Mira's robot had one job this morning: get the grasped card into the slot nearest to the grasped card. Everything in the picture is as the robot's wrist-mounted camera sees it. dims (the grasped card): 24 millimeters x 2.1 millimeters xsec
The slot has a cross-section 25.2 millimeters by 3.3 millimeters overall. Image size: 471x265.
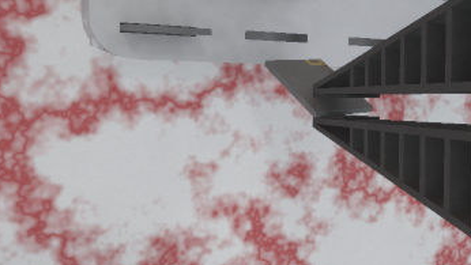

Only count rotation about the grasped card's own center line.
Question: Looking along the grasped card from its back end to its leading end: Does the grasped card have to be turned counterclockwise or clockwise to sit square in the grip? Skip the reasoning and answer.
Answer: Clockwise

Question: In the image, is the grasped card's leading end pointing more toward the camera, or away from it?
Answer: Away

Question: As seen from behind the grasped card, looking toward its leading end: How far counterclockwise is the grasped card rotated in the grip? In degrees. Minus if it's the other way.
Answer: +4

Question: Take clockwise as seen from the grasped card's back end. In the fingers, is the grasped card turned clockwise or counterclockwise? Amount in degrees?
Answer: 4° counterclockwise
